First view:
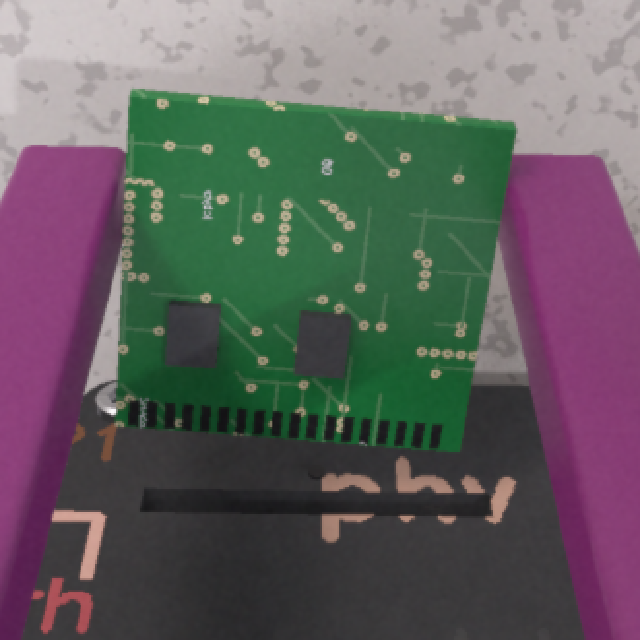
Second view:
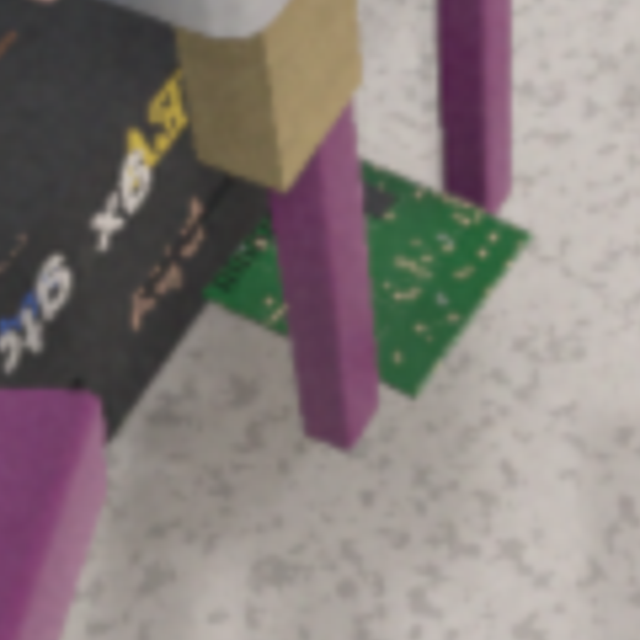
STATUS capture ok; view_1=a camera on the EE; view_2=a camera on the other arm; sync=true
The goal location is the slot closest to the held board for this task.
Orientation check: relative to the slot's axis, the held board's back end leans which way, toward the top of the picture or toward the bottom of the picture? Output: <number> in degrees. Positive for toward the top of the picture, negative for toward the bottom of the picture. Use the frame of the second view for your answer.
-3.7

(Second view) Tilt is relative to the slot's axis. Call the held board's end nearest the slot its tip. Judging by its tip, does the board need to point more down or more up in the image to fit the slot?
down

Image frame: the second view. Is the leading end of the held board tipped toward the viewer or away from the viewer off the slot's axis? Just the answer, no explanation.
Away

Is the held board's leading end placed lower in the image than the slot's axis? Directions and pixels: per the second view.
No

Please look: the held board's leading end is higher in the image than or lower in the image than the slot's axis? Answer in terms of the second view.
Higher

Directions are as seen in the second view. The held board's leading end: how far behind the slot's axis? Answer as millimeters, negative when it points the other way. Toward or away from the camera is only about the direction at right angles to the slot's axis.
0.9
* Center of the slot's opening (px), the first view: (316, 502)
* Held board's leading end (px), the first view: (288, 435)
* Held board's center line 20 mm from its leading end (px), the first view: (304, 289)
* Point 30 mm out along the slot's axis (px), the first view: (321, 290)
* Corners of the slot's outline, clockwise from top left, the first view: (143, 488), (489, 493), (493, 517), (139, 511)
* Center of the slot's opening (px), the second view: (203, 215)
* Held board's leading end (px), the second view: (266, 218)
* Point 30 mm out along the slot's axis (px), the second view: (355, 273)
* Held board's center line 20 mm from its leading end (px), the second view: (364, 263)
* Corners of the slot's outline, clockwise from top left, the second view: (260, 129), (262, 143), (142, 307), (138, 293)
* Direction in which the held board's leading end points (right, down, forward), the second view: [-0.87, -0.38, 0.33]
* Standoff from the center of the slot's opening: 11.0 mm
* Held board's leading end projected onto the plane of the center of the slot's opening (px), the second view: (212, 197)
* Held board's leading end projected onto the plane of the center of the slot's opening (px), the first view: (287, 509)

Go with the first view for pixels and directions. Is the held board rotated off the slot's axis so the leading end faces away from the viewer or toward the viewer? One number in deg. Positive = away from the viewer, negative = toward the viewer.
0.0

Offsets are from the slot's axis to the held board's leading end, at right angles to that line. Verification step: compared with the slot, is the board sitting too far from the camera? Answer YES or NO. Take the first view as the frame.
NO

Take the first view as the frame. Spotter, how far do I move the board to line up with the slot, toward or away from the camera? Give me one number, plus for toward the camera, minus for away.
-1.2 mm
